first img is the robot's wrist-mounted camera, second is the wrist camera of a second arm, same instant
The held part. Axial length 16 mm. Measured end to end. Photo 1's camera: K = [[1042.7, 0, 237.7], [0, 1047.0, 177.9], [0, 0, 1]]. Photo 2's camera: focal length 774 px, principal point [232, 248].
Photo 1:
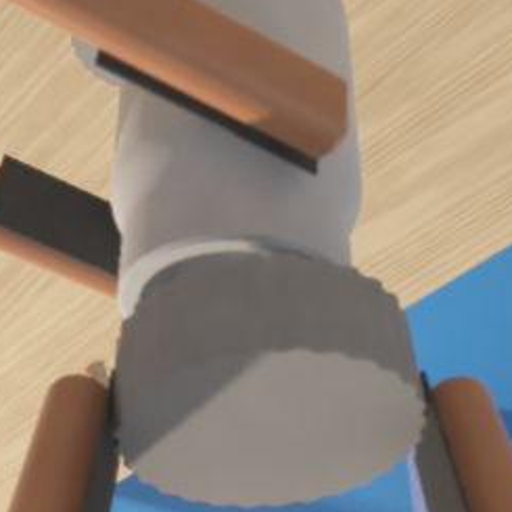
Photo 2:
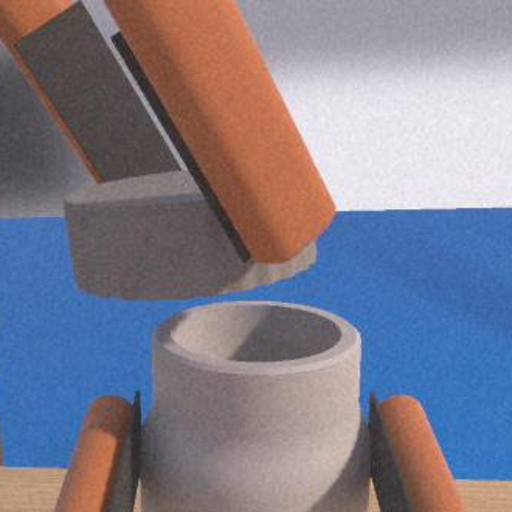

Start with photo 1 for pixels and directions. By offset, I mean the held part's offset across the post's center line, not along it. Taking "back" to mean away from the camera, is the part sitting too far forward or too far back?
too far forward
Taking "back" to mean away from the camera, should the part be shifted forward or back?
back
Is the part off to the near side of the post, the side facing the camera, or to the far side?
near
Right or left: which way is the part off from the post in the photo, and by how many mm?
Right, 5 mm
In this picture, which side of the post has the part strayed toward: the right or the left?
It has strayed toward the right.
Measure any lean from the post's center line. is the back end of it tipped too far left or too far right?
right
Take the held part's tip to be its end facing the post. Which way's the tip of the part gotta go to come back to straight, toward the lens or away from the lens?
Toward
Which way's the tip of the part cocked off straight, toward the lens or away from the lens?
Away
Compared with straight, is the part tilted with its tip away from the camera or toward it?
It's tilted with its tip away from the camera.
